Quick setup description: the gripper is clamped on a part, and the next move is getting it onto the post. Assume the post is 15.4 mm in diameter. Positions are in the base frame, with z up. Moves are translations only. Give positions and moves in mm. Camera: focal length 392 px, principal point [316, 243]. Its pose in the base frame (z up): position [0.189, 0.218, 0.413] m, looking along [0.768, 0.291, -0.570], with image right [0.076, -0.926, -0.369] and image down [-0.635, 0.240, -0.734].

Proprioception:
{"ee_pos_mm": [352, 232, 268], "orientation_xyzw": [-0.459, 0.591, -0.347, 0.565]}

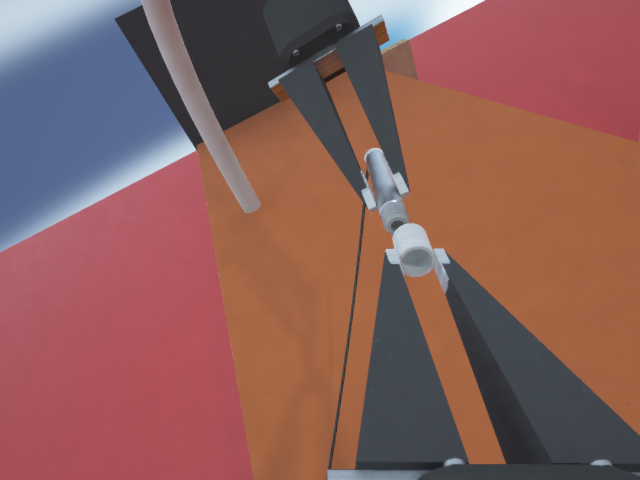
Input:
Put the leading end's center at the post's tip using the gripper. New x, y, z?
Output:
[358, 237, 274]

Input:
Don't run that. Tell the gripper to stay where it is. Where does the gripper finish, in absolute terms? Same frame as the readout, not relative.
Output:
[352, 232, 268]
